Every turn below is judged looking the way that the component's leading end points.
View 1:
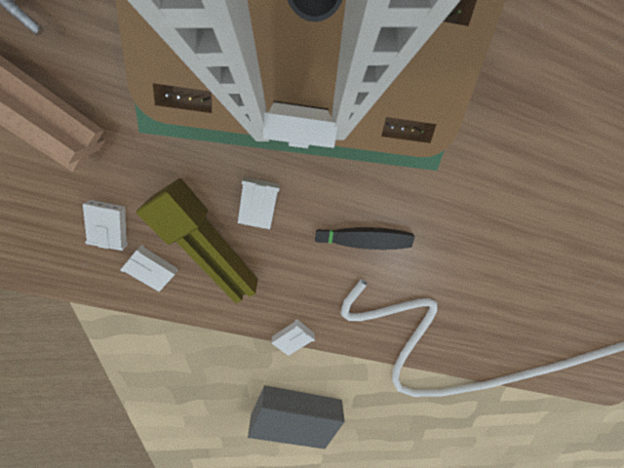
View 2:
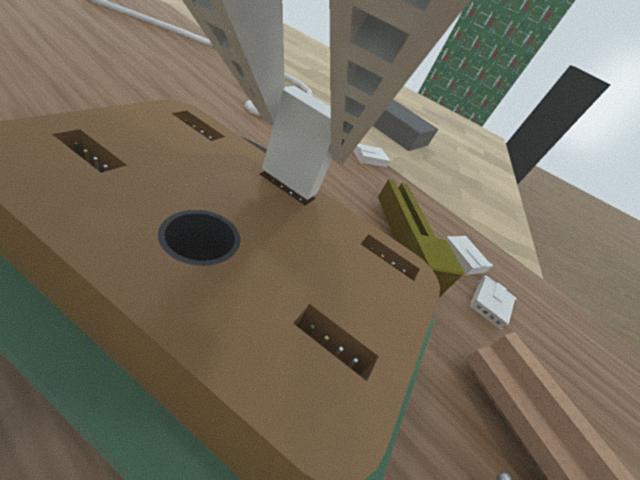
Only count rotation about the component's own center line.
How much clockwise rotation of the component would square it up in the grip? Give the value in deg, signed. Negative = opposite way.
-8
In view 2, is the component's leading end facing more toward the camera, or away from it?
away
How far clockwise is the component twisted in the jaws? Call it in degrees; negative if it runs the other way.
8
